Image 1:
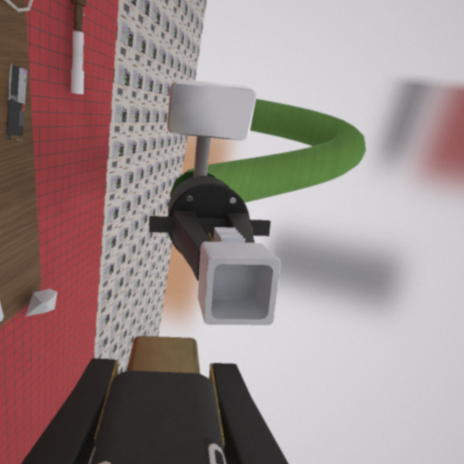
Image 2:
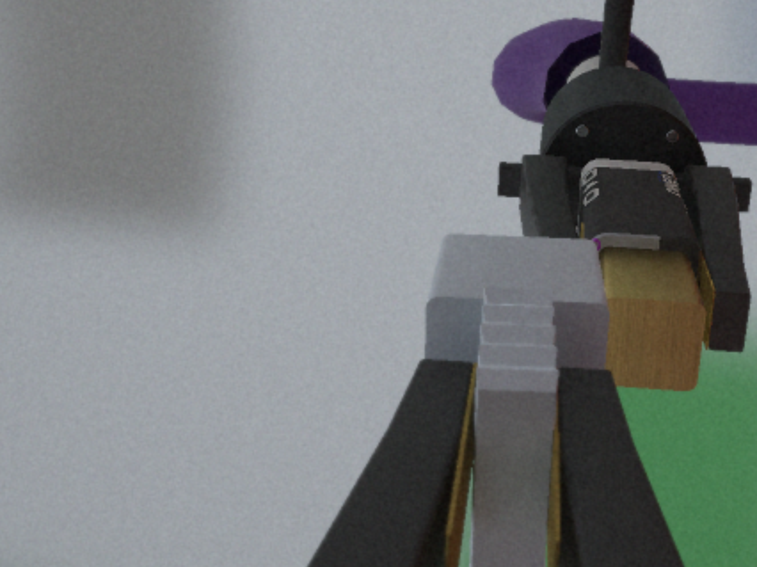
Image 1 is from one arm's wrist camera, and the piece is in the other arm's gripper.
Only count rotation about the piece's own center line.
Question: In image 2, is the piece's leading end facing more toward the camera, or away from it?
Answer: Away
